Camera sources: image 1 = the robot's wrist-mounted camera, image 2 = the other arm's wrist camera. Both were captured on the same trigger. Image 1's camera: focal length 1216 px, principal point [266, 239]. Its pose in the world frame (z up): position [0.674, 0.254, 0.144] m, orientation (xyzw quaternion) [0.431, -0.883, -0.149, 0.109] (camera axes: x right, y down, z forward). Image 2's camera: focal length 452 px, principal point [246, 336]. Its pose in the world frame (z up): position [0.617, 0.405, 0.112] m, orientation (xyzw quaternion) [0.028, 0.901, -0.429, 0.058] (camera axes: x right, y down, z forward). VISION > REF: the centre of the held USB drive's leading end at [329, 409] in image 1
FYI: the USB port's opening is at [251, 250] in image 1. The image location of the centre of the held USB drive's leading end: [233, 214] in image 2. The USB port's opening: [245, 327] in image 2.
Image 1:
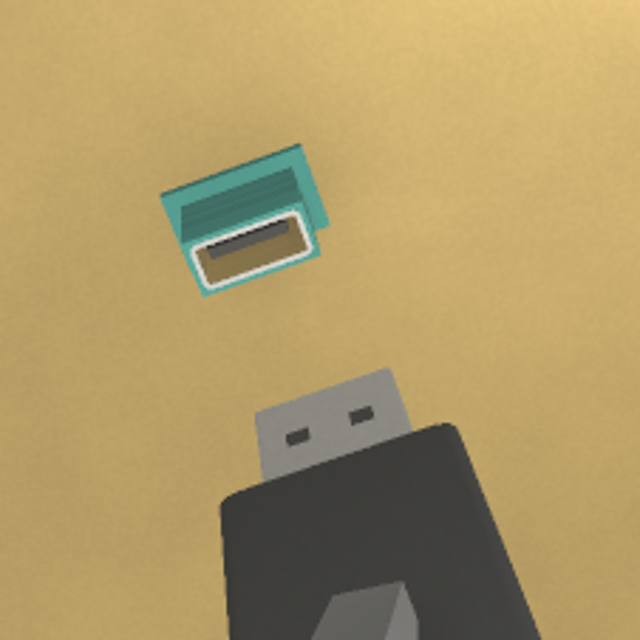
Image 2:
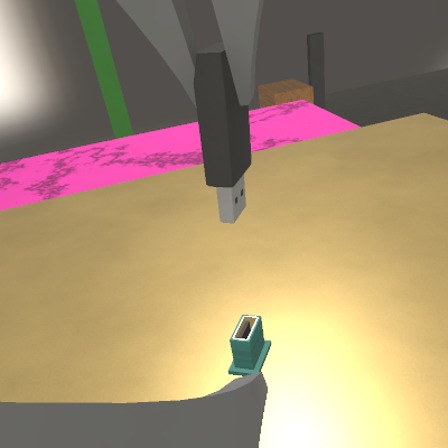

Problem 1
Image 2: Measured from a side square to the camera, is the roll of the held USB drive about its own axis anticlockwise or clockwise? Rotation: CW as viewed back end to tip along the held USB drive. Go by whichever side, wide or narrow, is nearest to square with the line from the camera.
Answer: Clockwise
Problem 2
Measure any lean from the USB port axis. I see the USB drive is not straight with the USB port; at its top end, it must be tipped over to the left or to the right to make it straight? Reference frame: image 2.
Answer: It must be tipped to the left.
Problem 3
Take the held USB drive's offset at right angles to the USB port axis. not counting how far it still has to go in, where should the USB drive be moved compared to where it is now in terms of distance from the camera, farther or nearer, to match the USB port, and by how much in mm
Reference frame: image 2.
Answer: nearer, 4 mm
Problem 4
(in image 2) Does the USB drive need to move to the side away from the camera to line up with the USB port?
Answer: No
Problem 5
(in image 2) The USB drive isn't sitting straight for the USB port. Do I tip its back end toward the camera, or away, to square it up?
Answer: Away
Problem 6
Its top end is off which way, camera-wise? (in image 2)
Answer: Toward the camera.
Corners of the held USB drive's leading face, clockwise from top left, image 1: [252, 411], [389, 364], [405, 407], [270, 453]
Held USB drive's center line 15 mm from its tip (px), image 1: [355, 521]
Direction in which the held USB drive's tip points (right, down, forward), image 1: [-0.08, -0.42, 0.90]
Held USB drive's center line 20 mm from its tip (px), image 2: [227, 146]
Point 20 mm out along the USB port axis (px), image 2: [237, 279]
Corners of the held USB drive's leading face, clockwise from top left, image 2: [232, 205], [246, 206], [234, 223], [219, 222]
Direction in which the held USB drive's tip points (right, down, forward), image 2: [0.07, 0.76, 0.65]
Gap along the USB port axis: 40 mm
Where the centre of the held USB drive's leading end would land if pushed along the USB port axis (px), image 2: [250, 319]
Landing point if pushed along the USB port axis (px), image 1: [289, 238]
